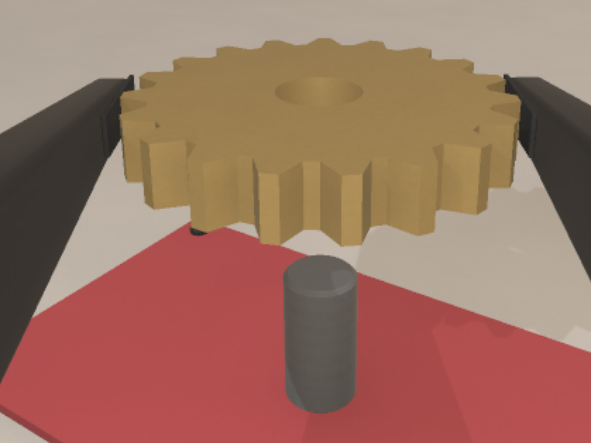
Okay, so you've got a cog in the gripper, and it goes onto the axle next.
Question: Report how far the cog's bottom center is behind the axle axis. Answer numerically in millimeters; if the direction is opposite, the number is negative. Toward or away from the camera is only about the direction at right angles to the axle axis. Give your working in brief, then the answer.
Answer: Bottom at (319,148), axle at (320,272)
Gap along the axis ≈ 26.5 mm
Pushed straight on, it lands at (319,298)
Its miss has a component of 26.4 px toward the viewer
Scale that way ≈ 3.37 px/mm
Offset = 26.4 / 3.37 = 7.8 mm
So: -7.8
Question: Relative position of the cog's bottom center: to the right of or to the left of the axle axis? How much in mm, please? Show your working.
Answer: Bottom at (319,148), axle at (320,272)
Gap along the axis ≈ 26.5 mm
Pushed straight on, it lands at (319,298)
Its miss has a component of 1.0 px to the left
Scale that way ≈ 6.0 px/mm
Offset = 1.0 / 6.0 = 0.2 mm
So: Left, 0.2 mm
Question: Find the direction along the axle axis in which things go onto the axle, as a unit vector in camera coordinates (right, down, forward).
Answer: [0.01, 0.95, 0.32]
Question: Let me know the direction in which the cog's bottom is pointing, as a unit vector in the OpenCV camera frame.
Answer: [0.01, 0.95, 0.32]
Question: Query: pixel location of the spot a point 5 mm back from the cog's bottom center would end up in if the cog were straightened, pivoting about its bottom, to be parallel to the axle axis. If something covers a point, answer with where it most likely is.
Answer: (318,117)
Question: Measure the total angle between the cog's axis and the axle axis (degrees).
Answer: 0 degrees
